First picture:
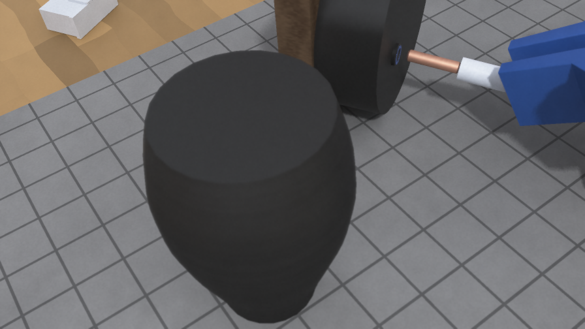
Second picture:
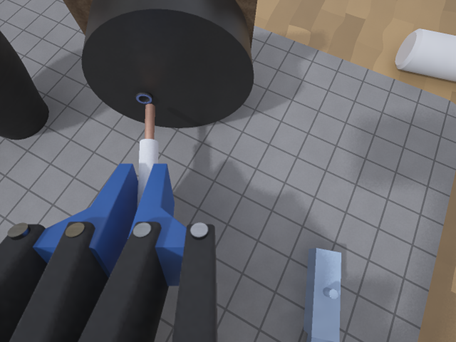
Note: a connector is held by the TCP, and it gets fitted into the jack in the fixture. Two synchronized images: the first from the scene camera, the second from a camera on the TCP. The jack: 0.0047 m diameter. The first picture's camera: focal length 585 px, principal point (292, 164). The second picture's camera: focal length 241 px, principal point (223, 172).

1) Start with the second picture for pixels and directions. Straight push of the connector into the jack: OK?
Not yet. Swing the connector's tail end 3° towards the camera, pivoting on its tip. Shift the connector 2.8 mm left. Then slide it straight in.
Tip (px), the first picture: (407, 54)
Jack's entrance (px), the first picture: (398, 55)
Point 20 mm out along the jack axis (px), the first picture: (457, 67)
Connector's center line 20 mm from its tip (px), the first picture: (465, 69)
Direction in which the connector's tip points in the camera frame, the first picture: [-0.92, -0.30, 0.25]
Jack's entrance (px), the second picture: (144, 99)
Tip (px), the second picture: (150, 105)
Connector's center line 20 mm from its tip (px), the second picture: (149, 146)
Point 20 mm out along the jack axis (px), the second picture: (141, 139)
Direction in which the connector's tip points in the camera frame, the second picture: [-0.06, -0.96, 0.28]
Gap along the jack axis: 2.6 mm
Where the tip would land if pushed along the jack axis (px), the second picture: (150, 100)
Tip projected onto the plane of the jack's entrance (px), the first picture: (400, 53)
